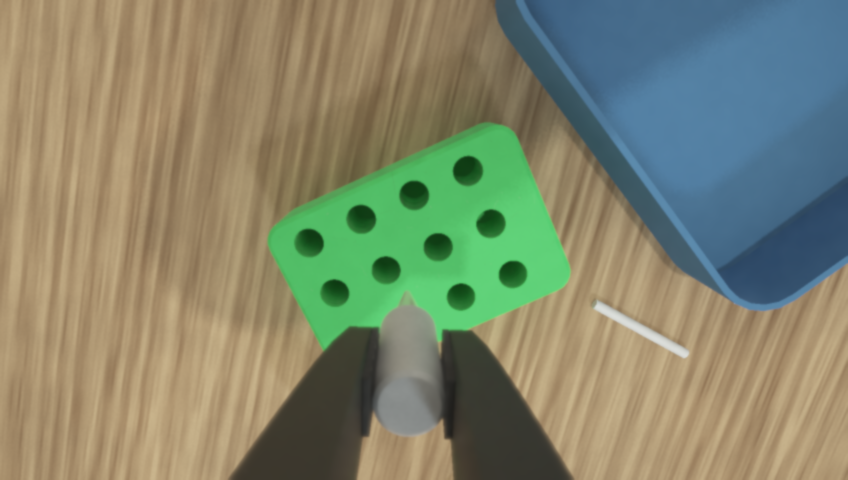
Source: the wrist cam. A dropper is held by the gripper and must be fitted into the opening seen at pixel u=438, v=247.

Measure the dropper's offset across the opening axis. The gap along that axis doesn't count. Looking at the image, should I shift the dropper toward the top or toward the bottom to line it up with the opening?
Shift it toward the top of the image.
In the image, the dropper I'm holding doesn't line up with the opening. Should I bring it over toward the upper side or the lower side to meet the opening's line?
upper
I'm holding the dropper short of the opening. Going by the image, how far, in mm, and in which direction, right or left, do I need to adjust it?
11.2 mm, right
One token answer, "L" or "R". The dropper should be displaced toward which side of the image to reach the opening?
R
